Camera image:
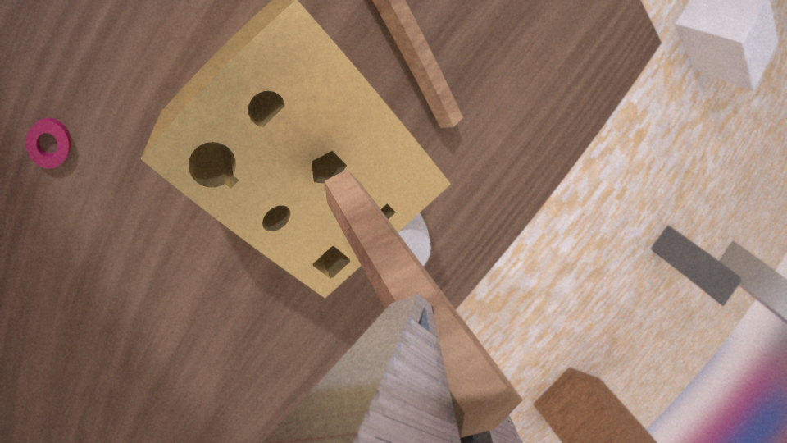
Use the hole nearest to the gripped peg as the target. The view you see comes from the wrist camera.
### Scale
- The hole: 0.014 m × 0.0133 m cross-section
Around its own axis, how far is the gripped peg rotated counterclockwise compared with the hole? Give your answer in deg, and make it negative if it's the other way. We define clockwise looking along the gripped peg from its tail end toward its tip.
0
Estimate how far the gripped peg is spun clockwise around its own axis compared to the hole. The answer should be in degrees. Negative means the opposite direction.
0
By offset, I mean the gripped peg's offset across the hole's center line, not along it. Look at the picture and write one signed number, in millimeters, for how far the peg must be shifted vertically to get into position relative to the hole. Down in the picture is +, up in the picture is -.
-1.3 mm
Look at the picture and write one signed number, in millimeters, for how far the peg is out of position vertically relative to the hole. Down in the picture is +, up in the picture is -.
+1.3 mm
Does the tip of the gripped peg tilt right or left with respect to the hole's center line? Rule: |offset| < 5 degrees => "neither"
neither
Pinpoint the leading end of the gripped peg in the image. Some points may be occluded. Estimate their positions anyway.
(342, 188)
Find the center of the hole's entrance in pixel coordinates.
(328, 168)
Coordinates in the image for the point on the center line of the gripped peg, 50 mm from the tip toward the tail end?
(396, 272)
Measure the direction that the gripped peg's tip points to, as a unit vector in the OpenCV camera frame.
[-0.37, -0.48, 0.79]
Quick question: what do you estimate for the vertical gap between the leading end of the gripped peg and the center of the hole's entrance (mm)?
15.3 mm
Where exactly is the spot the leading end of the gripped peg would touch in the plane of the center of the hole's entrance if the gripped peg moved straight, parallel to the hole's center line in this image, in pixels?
(331, 171)
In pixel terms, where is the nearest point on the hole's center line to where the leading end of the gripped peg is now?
(338, 185)
